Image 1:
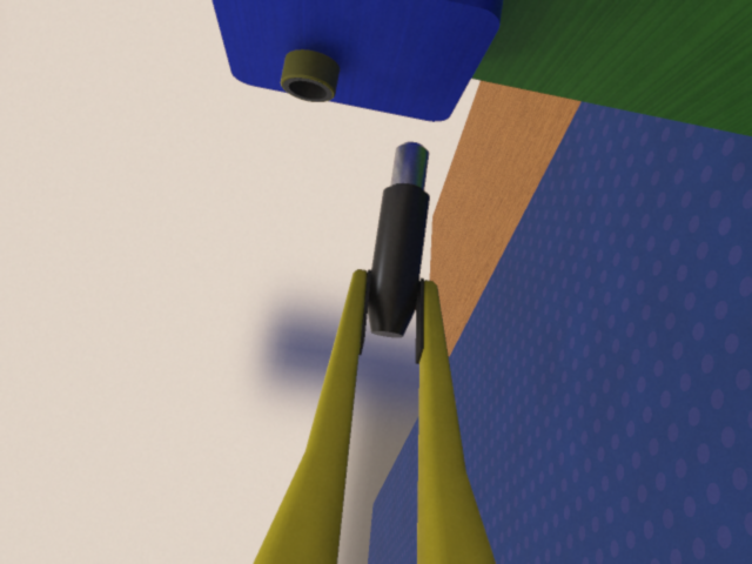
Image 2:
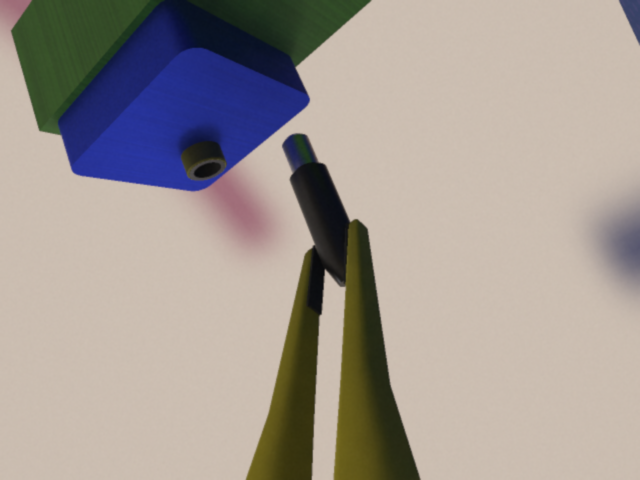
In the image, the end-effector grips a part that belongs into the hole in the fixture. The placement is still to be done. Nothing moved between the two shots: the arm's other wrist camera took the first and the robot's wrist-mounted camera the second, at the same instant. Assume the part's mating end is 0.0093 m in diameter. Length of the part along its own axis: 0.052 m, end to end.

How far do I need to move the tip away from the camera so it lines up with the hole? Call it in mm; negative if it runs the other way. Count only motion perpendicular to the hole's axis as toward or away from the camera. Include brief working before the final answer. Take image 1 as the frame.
Image 1: tip at [413, 147], hole at [307, 90]
Image 2: tip at [293, 139], hole at [207, 170]
Let g be the gap along the axis, d the offset away from image 1's camera, and s the offset to the right in image 1
s ≈ 29.8 mm
In image 1 it looks 8.1 mm out along the axis: 0.91 g + 0.42 d - 0.04 s = 8.1
In image 2 it looks 29.9 mm across the axis (right is positive): 0.63 d + 0.77 s = 29.9
Solving: g = 5.1 mm, d = 11.0 mm
So: -11.0
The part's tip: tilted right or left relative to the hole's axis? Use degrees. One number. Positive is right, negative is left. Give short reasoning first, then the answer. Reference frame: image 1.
Tip at [413, 147]
50 mm back along its center line: [388, 326]
If it were straight, that would be at [384, 327]
The difference has a component of 2.4 px right
At about 3.87 px/mm, that's 2.4 / 3.87 = 0.6 mm
Its back end leans asin(0.6 / 50) = 1° that way, so its tip points left
So: -1
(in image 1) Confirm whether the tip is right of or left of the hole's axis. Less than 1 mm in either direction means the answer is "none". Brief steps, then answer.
Tip at [413, 147], hole at [307, 90]
Gap along the axis ≈ 5.4 mm
Pushed straight in, it lands at [416, 128]
Its miss has a component of 113.1 px right
Scale that way ≈ 3.8 px/mm
Offset = 113.1 / 3.8 = 29.8 mm
So: right
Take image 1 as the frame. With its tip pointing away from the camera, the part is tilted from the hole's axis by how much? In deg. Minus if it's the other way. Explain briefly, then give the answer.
If it were straight, the part would be seen about 68° from end-on
It's seen about 64° from end-on
Its back end leans 68 - 64 = 4° towards the camera, so its tip points away from the camera
So: 4
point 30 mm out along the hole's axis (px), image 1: [286, 202]
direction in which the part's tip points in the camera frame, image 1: [0.14, -0.96, 0.23]
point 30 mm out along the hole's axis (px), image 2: [237, 247]
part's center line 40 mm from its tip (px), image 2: [337, 245]
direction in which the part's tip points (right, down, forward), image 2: [-0.35, -0.87, 0.35]
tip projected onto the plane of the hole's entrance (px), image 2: [287, 125]
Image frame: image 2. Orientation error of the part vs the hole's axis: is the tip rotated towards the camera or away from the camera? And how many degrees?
away, 4 degrees
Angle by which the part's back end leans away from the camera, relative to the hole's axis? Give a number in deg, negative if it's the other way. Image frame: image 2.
-4
